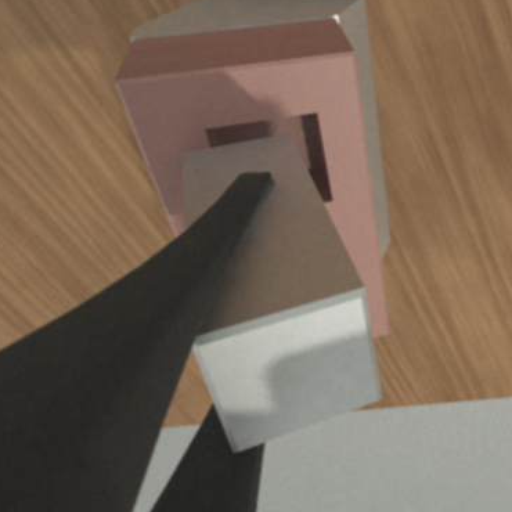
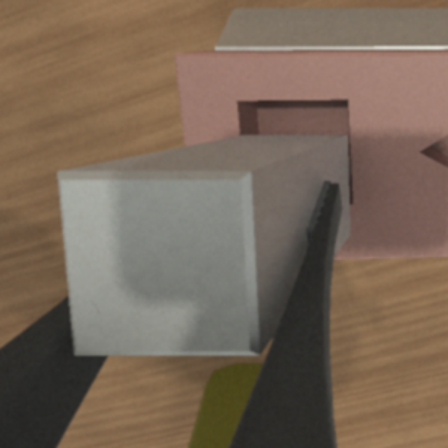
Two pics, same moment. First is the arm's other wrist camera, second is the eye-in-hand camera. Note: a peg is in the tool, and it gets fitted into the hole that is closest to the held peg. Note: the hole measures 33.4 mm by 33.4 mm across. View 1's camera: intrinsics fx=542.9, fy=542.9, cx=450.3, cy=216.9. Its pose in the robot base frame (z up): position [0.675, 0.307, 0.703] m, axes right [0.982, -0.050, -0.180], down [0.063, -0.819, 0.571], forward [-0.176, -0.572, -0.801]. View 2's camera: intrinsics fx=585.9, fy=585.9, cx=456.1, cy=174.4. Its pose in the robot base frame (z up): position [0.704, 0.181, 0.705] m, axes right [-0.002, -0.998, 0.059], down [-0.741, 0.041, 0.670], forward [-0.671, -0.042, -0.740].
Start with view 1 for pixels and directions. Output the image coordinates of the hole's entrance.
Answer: (273, 168)

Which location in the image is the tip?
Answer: (248, 186)

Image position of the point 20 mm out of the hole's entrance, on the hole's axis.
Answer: (277, 199)

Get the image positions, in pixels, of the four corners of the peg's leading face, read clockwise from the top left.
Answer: (187, 154), (285, 136), (302, 214), (213, 235)

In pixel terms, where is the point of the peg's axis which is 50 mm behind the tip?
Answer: (271, 274)

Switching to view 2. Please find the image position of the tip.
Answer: (299, 184)

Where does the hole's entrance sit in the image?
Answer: (296, 154)

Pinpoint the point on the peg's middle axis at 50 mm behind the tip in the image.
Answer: (238, 220)

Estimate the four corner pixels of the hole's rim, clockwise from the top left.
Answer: (236, 100), (348, 99), (353, 204), (246, 206)

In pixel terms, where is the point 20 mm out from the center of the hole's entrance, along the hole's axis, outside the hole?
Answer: (282, 168)

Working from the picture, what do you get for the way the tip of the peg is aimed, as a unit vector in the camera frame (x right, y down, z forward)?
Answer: [0.00, -0.14, 0.99]

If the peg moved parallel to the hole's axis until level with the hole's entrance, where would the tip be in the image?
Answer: (303, 179)

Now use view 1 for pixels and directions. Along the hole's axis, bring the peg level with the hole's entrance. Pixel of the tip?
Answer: (248, 176)

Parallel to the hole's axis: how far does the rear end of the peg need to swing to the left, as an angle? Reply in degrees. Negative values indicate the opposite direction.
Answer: 5

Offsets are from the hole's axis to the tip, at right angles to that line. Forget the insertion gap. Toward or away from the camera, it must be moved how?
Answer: Toward the camera

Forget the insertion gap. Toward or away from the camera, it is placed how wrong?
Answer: Too far away from the camera

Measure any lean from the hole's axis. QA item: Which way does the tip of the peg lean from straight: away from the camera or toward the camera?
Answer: The tip leans 4° away from the camera.

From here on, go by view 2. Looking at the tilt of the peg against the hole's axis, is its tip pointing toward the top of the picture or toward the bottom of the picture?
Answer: Down

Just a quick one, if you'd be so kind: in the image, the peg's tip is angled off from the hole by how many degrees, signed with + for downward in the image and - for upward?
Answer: +6°
